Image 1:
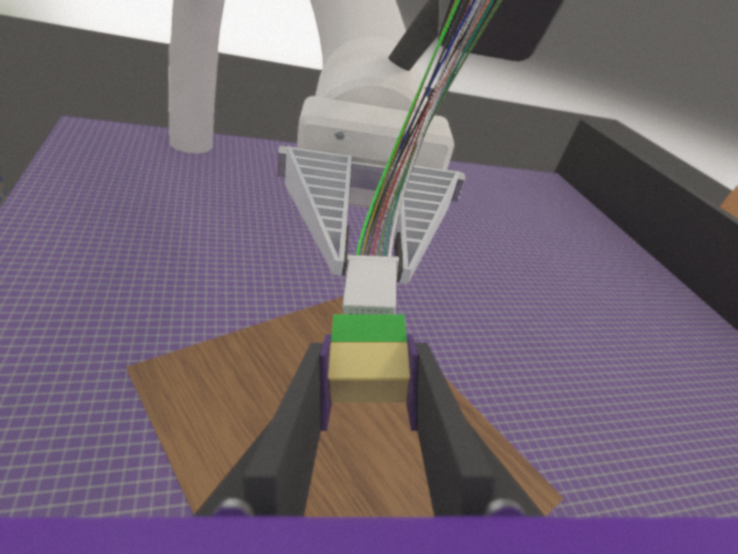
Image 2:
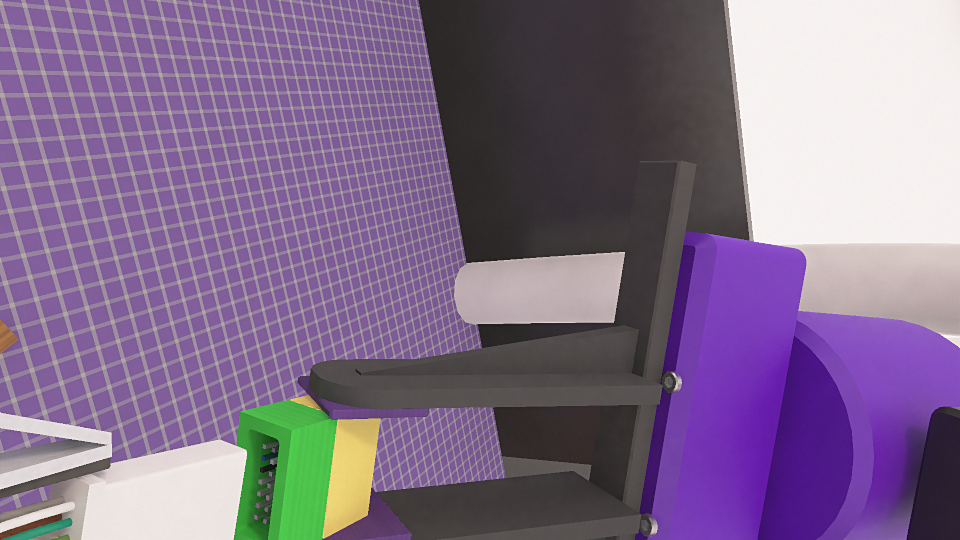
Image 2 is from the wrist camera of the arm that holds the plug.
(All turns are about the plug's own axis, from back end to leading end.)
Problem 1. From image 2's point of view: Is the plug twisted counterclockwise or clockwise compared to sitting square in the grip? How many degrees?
9° clockwise

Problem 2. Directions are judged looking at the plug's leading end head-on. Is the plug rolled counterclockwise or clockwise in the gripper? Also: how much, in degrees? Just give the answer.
9° counterclockwise

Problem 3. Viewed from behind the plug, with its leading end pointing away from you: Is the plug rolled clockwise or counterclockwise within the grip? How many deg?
9° clockwise

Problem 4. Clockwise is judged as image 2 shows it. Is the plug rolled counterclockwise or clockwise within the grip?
Clockwise
